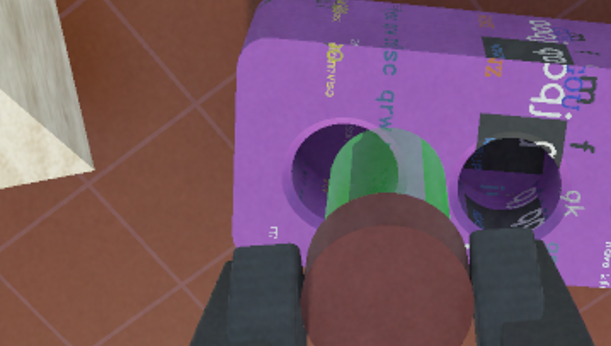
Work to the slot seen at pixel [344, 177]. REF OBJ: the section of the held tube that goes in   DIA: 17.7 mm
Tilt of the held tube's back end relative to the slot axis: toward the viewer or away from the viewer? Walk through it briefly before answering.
If it were straight, the held tube would be seen about 21° from end-on
It's seen about 19° from end-on
Its back end leans 21 - 19 = 2° toward the viewer, so its leading end points away from the viewer
Final answer: toward
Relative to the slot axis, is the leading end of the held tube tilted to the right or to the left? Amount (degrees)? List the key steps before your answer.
Leading end at [387, 180]
30 mm back along its center line: [387, 255]
If it were straight, that would be at [387, 261]
The difference has a component of 0.2 px to the left
At about 7.49 px/mm, that's 0.2 / 7.49 = 0.0 mm
Its back end leans asin(0.0 / 30) = 0° that way
Final answer: 0°
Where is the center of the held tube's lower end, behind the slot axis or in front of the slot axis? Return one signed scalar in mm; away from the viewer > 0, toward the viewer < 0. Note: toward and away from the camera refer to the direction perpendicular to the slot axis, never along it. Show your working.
Leading end at [387, 180], slot at [344, 177]
Gap along the axis ≈ 22.3 mm
Pushed straight in, it lands at [387, 133]
Its miss has a component of 46.8 px toward the viewer
Scale that way ≈ 5.56 px/mm
Offset = 46.8 / 5.56 = 8.4 mm
Final answer: -8.4
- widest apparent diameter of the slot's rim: 108 px
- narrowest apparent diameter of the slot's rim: 100 px
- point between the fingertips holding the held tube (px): [387, 270]
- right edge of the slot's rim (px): [398, 180]
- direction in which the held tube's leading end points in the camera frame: [-0.09, -0.41, 0.91]
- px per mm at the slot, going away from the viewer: 5.5
